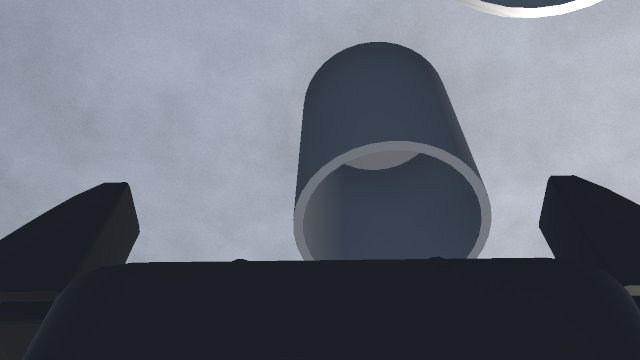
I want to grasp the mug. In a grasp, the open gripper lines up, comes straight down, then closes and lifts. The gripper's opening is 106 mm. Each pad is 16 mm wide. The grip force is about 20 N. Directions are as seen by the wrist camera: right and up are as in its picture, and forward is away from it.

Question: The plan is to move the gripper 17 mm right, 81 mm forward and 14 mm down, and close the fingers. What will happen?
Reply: It's held firmly, and lifts cleanly.
